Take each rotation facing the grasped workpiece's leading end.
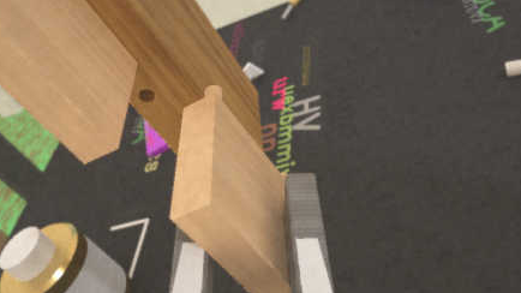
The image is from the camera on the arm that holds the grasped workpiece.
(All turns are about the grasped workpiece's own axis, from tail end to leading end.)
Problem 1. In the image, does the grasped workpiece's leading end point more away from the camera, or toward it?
away
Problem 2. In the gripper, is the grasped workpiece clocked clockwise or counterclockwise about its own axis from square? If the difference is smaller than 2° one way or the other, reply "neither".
clockwise
